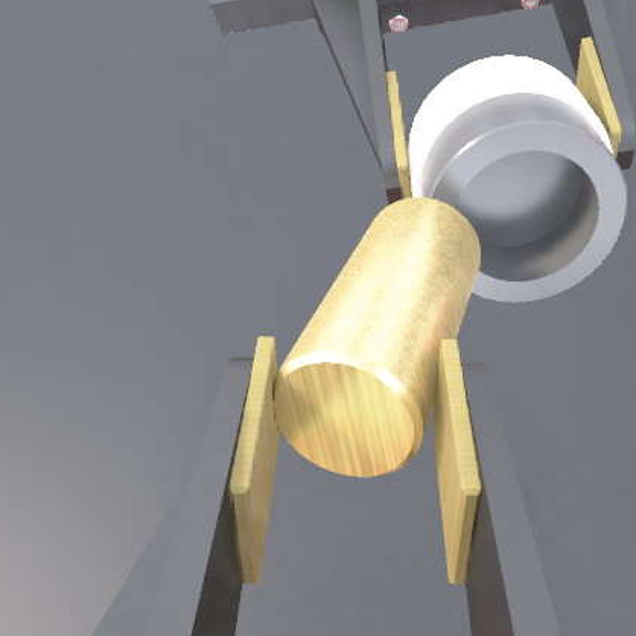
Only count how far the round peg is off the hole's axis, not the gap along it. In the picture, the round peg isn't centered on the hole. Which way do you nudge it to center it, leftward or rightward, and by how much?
Rightward, 18 mm

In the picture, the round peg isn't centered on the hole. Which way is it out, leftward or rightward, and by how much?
Leftward, 18 mm

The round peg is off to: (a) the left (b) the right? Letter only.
a

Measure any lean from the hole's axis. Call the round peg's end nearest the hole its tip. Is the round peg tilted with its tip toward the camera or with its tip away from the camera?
It's tilted 6° with its tip away from the camera.

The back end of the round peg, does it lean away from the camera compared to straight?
No

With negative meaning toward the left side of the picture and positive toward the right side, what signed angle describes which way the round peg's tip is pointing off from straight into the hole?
+15°
